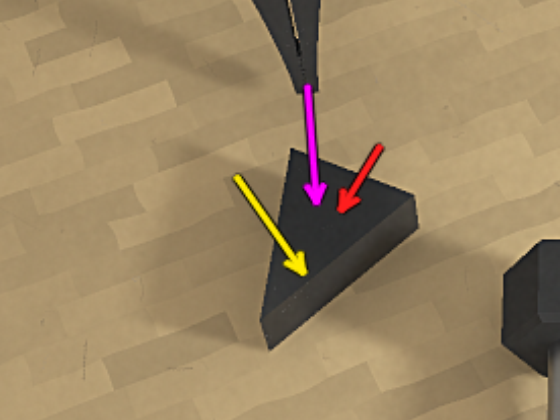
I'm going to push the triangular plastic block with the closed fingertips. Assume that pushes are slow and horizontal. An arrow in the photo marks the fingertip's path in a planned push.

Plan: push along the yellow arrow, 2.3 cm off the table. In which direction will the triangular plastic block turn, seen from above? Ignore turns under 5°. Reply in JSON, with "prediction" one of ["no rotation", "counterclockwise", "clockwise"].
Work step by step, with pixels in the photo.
The push goes from [237, 177] to [302, 271].
In the photo, it goes mostly down.
The center of mass is at [326, 235]. Projected to the push's height, it's at [324, 226].
The push's line passes left of the center of mass.
Pushing down, left of the center of mass, turns it counterclockwise.
Answer: {"prediction": "counterclockwise"}
